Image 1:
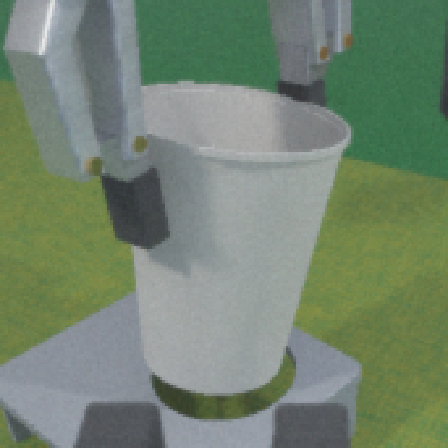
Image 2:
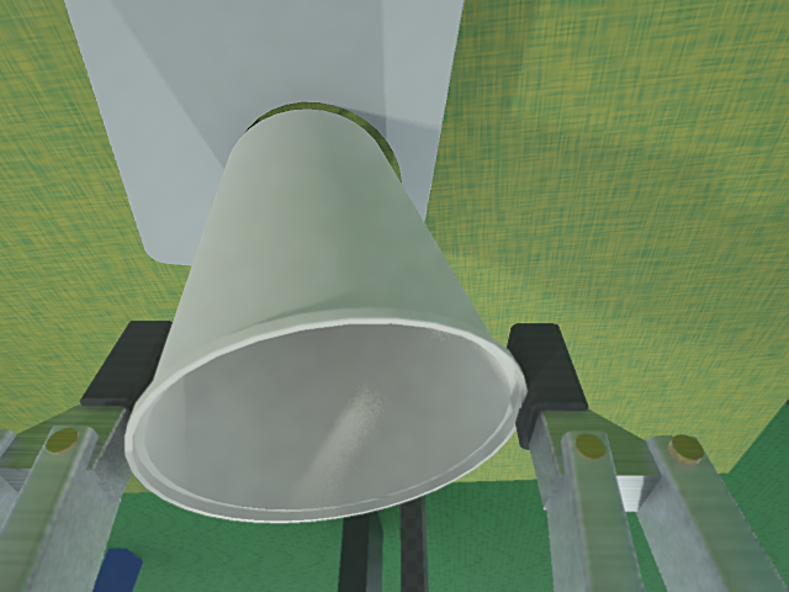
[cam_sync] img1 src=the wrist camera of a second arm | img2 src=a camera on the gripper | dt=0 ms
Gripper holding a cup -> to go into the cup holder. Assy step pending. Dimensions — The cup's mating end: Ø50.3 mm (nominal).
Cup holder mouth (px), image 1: (224,369)
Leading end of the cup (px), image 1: (213,353)
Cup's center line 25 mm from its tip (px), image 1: (218,294)
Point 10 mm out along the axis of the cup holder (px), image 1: (221,348)
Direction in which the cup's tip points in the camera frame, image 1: [-0.13, 0.83, 0.55]
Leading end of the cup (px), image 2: (309,188)
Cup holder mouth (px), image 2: (318,185)
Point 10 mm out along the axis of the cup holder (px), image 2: (314,202)
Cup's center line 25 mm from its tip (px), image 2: (316,239)
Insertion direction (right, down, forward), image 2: [0.02, -0.69, 0.73]
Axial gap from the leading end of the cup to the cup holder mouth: 7.1 mm
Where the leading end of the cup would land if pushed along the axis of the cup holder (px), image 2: (312,177)
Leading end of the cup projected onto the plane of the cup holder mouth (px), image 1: (215,368)
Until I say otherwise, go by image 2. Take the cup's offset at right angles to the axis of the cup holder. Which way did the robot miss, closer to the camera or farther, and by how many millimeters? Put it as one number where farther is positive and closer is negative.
-2.5 mm
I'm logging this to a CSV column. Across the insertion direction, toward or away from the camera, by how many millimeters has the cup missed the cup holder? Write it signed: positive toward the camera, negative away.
2.5
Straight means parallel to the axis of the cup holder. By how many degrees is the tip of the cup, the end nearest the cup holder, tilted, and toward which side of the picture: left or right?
12° to the left
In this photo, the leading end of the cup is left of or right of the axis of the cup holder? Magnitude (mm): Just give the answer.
2.4 mm left
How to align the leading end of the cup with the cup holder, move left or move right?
Right
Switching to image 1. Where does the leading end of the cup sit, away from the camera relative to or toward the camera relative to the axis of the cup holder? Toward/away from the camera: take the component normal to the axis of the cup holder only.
Away
